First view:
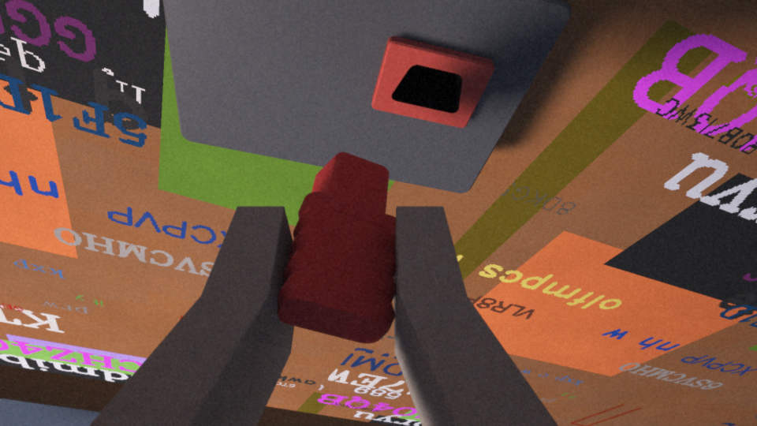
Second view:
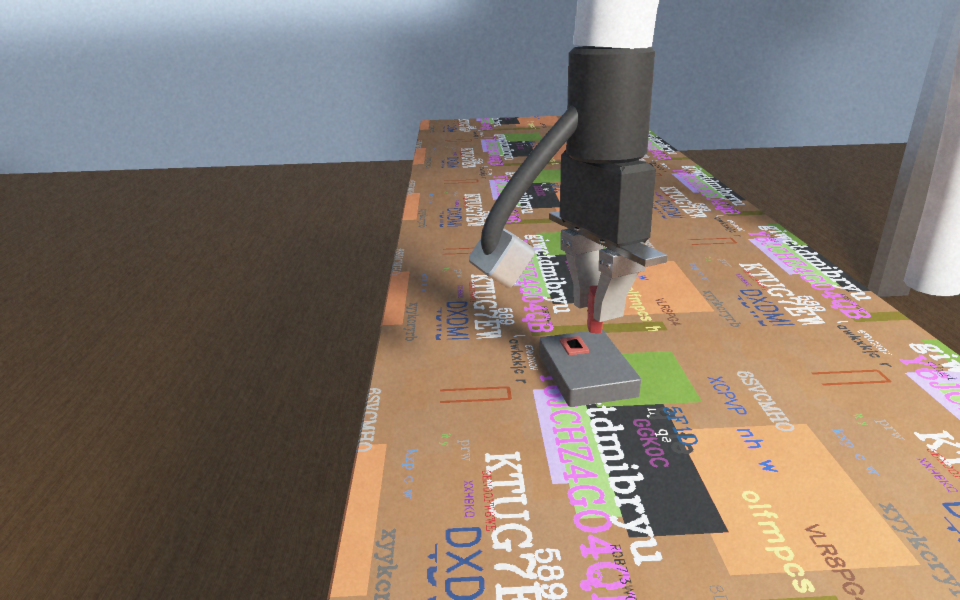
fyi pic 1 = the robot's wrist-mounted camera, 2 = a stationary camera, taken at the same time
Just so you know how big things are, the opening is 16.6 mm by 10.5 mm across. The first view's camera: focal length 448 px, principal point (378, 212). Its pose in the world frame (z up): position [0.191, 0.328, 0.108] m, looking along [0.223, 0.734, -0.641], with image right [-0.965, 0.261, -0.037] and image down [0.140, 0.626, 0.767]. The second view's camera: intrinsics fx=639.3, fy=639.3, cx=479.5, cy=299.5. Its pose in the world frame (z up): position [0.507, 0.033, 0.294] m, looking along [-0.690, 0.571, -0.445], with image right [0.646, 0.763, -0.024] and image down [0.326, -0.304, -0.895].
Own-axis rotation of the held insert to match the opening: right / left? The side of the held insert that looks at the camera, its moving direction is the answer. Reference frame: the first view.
Left
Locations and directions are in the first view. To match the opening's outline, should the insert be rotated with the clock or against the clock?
against
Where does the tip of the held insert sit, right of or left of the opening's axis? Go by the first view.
Left
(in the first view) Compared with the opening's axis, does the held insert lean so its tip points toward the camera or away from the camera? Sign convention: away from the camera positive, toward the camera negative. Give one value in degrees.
1
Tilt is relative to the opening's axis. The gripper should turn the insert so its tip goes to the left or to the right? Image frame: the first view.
So the tip goes to the left.
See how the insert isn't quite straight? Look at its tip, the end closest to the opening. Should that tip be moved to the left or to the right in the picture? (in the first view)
Left
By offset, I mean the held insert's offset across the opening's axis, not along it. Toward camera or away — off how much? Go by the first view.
7.5 mm away from the camera.
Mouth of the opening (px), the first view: (430, 89)
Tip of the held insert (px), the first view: (356, 174)
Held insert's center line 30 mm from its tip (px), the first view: (337, 296)
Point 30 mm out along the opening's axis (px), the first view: (436, 183)
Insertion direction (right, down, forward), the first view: [0.04, -0.77, 0.64]
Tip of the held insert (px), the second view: (593, 328)
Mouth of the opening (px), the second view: (574, 344)
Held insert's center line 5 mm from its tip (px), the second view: (594, 323)
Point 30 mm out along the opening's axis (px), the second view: (575, 312)
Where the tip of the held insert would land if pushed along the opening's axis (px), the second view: (592, 350)
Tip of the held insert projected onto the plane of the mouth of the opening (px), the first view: (362, 114)
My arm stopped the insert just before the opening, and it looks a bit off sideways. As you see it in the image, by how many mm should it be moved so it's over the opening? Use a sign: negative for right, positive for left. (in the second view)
+15.4 mm
